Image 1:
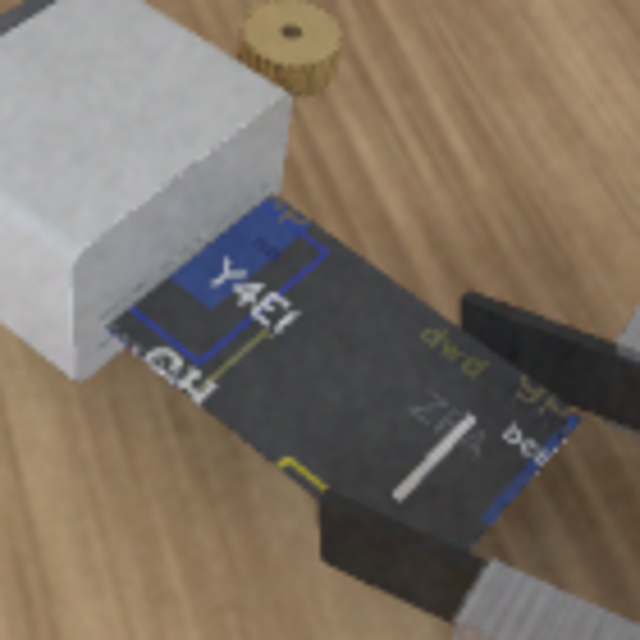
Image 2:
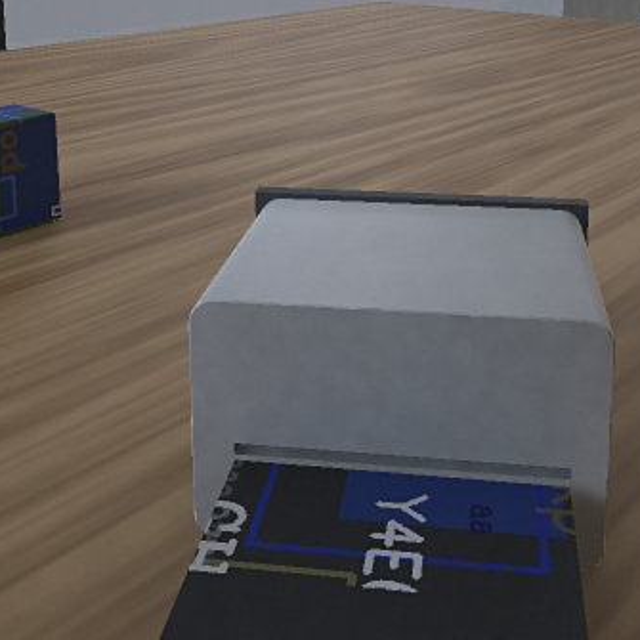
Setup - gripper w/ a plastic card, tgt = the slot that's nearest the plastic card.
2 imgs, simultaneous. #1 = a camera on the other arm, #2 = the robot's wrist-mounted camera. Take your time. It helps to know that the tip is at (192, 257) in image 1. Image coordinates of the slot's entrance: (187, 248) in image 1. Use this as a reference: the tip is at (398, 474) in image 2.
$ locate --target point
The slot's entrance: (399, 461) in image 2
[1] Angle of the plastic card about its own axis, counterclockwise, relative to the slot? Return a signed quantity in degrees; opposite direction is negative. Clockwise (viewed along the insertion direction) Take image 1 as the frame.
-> 0
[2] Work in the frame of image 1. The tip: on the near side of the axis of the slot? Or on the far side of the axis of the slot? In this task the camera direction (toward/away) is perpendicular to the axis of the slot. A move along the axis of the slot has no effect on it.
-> far side
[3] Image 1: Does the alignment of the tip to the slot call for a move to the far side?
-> no
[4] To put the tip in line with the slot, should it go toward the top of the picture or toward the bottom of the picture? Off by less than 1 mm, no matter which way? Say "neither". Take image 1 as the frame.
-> neither
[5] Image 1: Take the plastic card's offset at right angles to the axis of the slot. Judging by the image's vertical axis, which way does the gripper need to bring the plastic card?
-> Up
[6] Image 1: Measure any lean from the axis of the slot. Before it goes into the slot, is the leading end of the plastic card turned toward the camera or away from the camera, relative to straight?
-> toward
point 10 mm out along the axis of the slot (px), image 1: (221, 273)
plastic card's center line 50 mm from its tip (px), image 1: (370, 393)
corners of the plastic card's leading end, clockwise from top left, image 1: (110, 322), (268, 195), (268, 197), (110, 324)
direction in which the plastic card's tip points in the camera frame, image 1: [-0.76, -0.57, 0.33]
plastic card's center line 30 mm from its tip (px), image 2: (378, 610)
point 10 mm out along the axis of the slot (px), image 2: (394, 496)
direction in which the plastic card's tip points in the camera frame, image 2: [0.15, -0.22, 0.96]
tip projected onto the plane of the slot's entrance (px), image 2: (399, 468)
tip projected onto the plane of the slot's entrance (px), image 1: (186, 252)
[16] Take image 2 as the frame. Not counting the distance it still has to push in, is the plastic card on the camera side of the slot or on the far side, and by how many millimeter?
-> On the far side, 1 mm.
